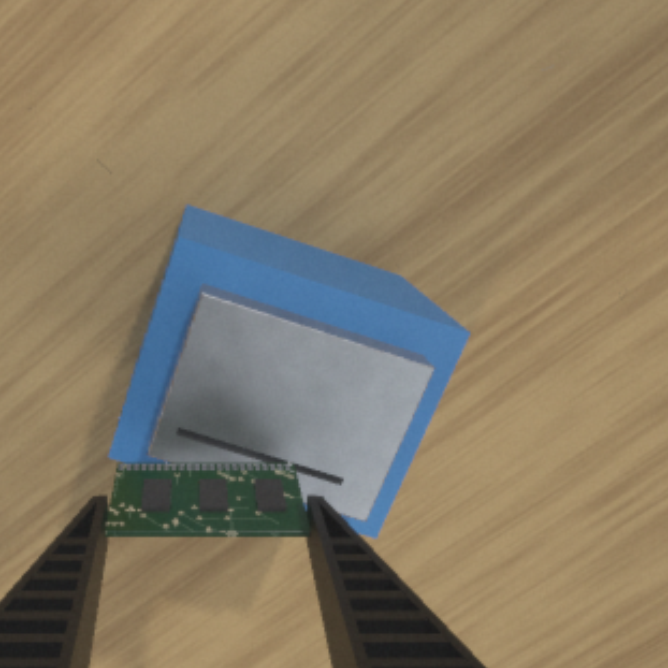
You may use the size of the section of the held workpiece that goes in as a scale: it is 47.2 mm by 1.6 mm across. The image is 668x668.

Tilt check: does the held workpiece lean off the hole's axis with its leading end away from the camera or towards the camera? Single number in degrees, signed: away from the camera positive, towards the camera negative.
-5

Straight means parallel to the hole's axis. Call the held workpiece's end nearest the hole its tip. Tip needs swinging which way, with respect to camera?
Away from the camera.

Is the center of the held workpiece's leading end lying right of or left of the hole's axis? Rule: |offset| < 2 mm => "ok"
left

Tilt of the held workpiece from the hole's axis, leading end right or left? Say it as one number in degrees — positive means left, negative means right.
1

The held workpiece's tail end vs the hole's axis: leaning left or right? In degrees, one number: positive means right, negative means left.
1

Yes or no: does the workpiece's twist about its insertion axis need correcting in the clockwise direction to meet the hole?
Yes
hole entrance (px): x=260, y=456
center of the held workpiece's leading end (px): x=205, y=465
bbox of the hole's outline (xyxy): [175, 427, 344, 485]
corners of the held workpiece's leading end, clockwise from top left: x=119, y=462, x=292, y=462, x=292, y=468, x=119, y=468
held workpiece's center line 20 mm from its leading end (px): x=207, y=507
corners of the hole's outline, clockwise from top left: x=178, y=427, x=344, y=478, x=341, y=485, x=175, y=434
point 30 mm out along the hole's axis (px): x=269, y=511
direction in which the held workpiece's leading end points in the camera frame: [0.00, -0.39, 0.92]
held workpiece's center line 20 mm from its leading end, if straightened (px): x=205, y=501
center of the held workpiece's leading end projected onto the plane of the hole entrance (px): x=205, y=458
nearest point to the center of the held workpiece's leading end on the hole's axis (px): x=261, y=463
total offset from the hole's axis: 14.9 mm
